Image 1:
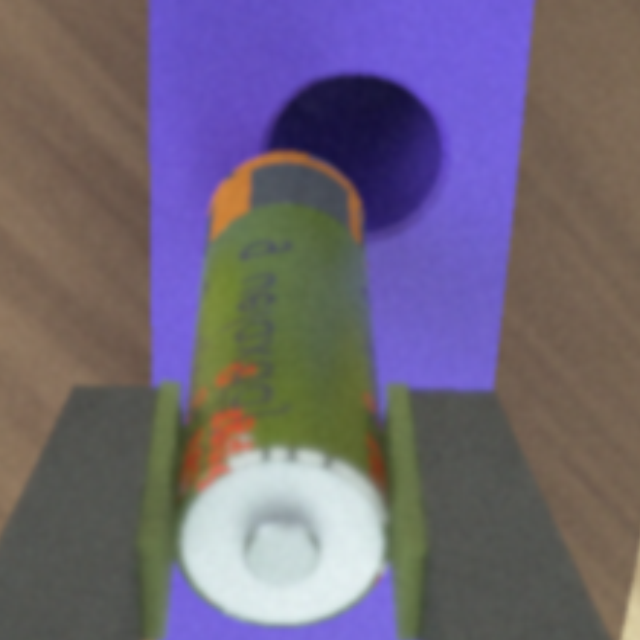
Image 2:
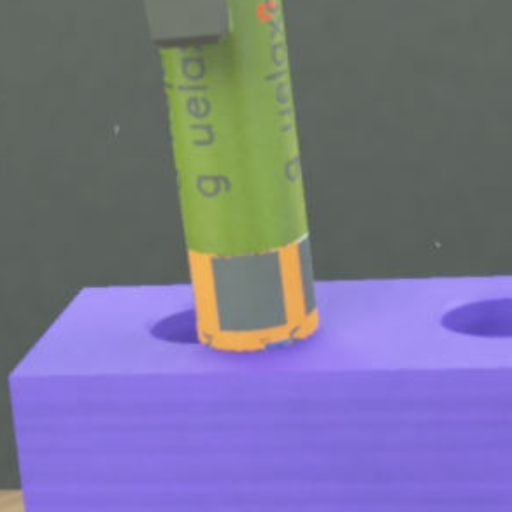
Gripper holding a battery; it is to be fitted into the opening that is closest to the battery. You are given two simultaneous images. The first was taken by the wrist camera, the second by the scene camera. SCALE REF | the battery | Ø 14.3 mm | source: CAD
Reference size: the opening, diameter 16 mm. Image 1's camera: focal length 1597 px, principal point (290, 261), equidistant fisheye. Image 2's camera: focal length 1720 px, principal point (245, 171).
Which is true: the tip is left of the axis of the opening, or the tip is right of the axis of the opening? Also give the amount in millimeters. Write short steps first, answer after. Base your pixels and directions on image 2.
Tip at (258, 332), opening at (215, 320)
Gap along the axis ≈ 0.4 mm
Pushed straight in, it lands at (259, 335)
Its miss has a component of 42.3 px right
Scale that way ≈ 8.3 px/mm
Offset = 42.3 / 8.3 = 5.1 mm
So: right, 5.1 mm
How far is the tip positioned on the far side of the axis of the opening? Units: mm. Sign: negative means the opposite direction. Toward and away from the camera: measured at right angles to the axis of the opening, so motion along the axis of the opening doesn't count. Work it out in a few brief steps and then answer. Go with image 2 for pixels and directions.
Image 2: tip at (258, 332), opening at (215, 320)
Image 1: tip at (285, 223), opening at (355, 158)
Let g be the gap along the axis, d the offset away from image 2's camera, and s the offset to the right in image 2
s ≈ 5.1 mm
In image 2 it looks -1.9 mm out along the axis: 0.95 g + 0.31 d = -1.9
In image 1 it looks -7.0 mm across the axis (right is positive): 1.0 d + 0.06 s = -7.0
Solving: g = 0.4 mm, d = -7.3 mm
So: -7.3
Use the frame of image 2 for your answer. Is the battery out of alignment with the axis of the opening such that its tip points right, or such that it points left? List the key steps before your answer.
Tip at (258, 332)
30 mm back along its center line: (227, 84)
If it were straight, that would be at (238, 83)
The difference has a component of 10.3 px left
At about 8.75 px/mm, that's 10.3 / 8.75 = 1.2 mm
Its tail end leans asin(1.2 / 30) = 2° that way, so its tip points right
So: right
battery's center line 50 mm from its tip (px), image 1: (282, 545)
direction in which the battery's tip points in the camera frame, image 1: [0.00, -0.44, 0.90]
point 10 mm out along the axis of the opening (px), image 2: (208, 241)
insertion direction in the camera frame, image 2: [0.08, 0.97, 0.23]
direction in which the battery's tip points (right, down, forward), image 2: [0.12, 0.97, 0.23]
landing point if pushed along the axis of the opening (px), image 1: (285, 221)
